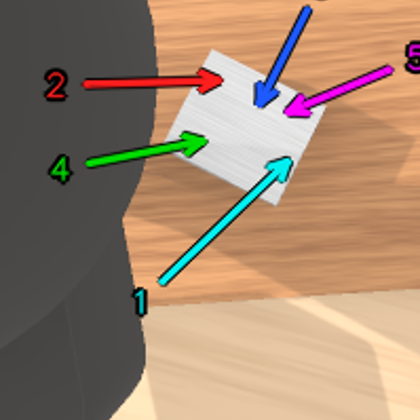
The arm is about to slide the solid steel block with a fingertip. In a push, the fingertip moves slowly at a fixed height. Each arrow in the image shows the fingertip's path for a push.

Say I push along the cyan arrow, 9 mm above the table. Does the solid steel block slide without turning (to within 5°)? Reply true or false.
false
